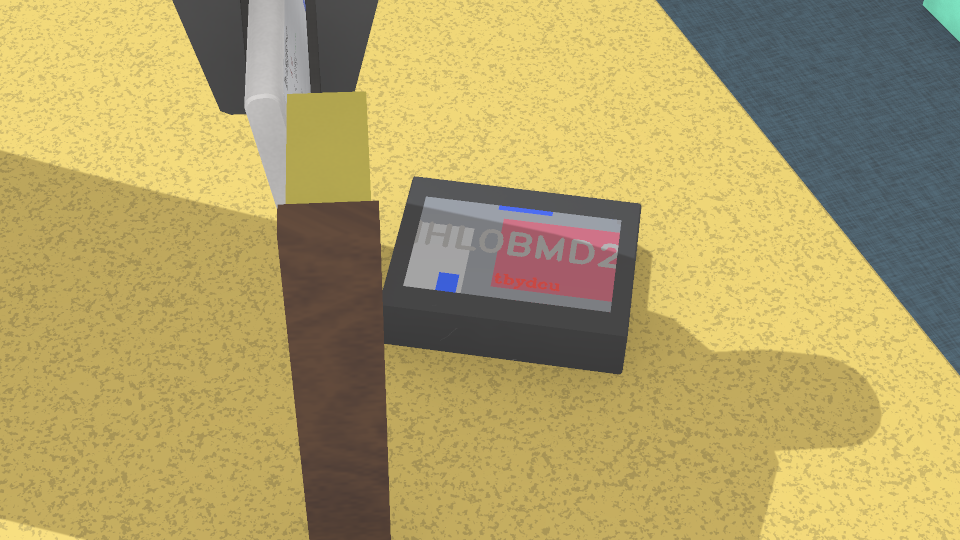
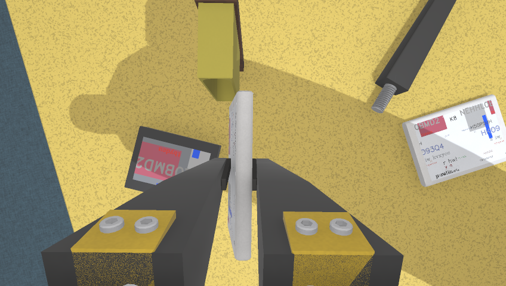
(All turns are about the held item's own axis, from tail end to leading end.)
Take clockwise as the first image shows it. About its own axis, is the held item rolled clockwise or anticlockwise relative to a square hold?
Anticlockwise
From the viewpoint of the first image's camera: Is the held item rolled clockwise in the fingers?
No
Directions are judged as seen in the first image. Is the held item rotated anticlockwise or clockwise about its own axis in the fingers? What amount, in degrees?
9° anticlockwise
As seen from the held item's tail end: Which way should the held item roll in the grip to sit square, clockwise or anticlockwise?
Anticlockwise
